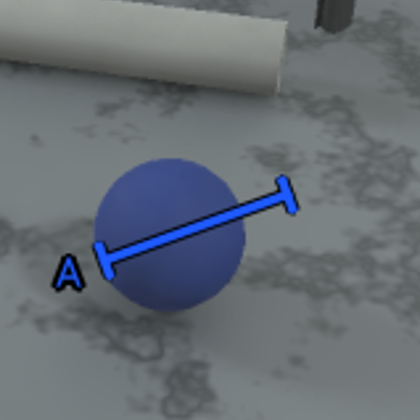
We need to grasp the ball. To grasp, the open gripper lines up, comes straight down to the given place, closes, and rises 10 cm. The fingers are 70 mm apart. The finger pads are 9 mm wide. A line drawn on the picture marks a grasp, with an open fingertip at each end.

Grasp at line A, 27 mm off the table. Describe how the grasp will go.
It's held firmly, and lifts cleanly.
